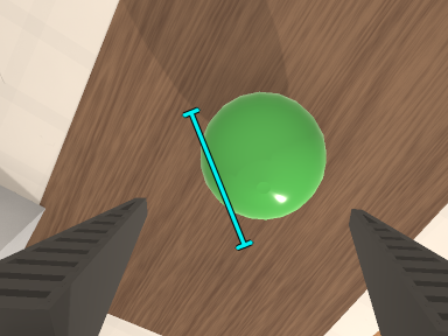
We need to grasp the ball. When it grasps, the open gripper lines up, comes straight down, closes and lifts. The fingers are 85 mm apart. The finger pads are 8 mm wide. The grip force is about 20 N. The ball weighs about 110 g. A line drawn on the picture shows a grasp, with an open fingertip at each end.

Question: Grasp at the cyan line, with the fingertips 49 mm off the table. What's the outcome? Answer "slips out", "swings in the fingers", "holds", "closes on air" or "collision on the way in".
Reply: slips out
